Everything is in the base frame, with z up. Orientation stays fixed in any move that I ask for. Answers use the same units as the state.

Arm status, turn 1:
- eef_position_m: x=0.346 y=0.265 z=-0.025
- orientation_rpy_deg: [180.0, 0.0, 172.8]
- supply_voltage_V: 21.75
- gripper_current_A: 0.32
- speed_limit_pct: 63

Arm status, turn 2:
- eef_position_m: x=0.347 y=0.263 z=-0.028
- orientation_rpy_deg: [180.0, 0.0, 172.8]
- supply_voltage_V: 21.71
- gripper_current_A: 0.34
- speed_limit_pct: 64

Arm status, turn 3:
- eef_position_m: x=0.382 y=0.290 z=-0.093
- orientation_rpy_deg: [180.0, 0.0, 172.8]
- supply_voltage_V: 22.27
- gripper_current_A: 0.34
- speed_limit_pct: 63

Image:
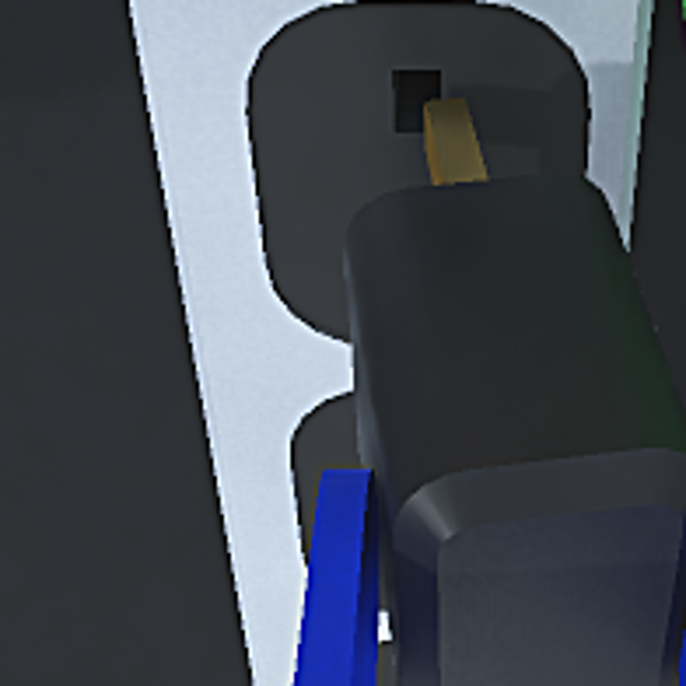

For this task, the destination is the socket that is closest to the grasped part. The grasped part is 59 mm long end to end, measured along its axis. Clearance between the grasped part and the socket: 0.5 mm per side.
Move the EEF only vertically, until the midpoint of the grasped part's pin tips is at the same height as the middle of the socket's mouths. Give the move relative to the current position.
x=0.000 y=0.000 z=-0.002
